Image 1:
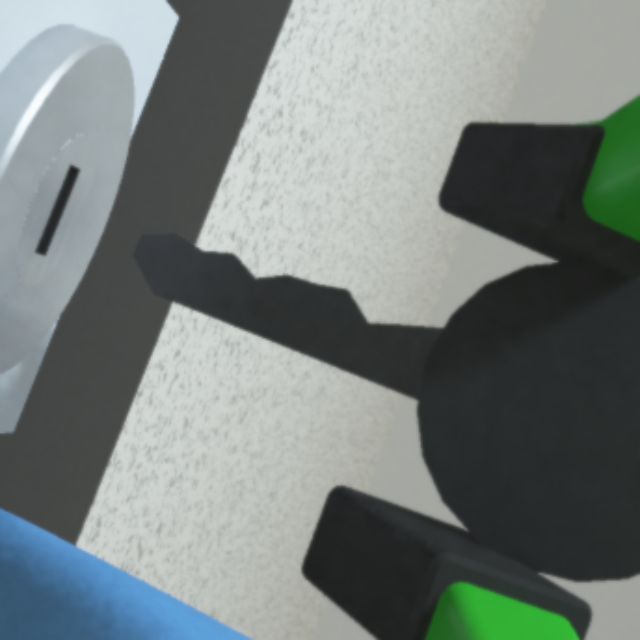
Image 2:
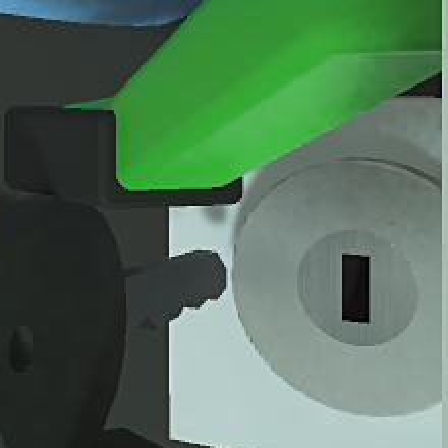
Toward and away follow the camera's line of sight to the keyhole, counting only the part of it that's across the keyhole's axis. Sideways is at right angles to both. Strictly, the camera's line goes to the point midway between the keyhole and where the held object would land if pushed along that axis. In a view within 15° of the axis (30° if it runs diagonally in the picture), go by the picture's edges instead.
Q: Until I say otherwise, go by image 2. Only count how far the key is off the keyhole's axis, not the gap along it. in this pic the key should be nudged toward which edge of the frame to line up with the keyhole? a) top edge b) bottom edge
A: b
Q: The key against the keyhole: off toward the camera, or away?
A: away
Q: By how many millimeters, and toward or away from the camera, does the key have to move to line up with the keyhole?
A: 12.8 mm toward the camera.
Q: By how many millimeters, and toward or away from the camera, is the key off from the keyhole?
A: 12.8 mm away from the camera.
